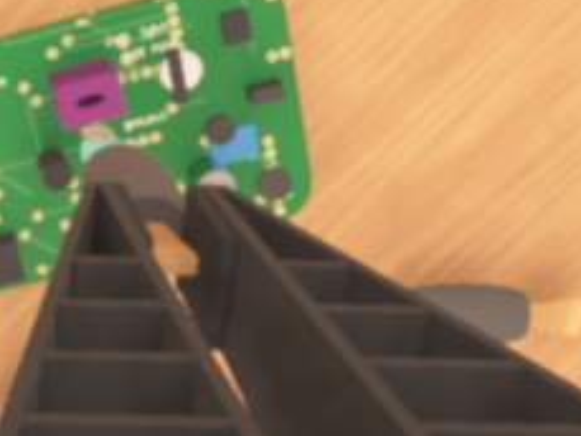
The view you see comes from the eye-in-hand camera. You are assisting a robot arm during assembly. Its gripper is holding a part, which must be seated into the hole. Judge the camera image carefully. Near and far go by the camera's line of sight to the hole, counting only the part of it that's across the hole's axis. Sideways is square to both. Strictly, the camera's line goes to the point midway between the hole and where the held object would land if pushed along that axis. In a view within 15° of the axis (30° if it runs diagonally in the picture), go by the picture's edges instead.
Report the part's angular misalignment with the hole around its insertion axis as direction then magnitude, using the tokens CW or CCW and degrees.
CW 17
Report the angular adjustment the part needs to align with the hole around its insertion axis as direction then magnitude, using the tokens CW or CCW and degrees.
CCW 17
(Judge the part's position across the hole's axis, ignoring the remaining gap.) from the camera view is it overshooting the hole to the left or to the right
to the left
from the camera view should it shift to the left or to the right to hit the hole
to the right
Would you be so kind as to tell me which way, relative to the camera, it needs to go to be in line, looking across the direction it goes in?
Away from the camera
